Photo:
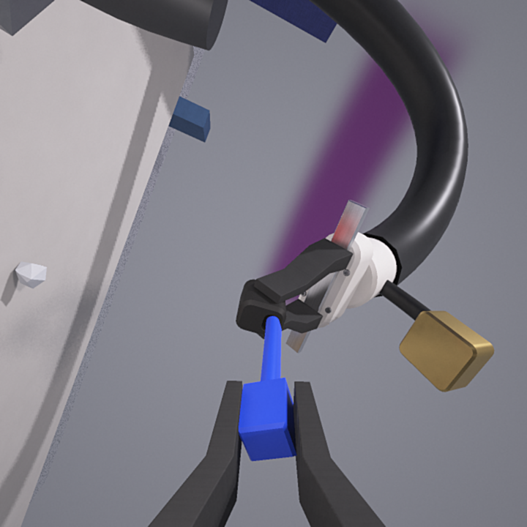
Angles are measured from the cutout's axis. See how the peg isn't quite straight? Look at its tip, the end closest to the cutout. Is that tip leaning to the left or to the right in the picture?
Right
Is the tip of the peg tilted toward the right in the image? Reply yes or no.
yes
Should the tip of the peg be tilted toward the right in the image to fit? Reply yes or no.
no
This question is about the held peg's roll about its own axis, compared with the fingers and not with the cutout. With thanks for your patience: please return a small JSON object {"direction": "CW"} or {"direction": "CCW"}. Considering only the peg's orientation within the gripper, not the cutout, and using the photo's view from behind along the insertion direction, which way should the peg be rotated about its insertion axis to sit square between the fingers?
{"direction": "CW"}
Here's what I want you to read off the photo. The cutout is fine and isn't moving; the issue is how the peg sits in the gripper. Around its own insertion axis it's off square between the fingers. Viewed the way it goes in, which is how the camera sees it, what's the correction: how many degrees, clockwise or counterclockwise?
15.2 degrees clockwise
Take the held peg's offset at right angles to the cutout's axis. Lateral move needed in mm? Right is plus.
-3 mm
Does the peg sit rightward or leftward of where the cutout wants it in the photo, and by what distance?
Rightward, 3 mm
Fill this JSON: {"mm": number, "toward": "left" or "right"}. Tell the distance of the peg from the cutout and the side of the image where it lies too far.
{"mm": 3, "toward": "right"}
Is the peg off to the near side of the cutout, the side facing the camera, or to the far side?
near
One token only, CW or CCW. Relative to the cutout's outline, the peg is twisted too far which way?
CCW
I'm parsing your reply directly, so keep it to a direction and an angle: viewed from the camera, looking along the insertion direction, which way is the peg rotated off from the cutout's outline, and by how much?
counterclockwise 32.9°
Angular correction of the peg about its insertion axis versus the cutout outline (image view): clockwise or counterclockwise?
clockwise
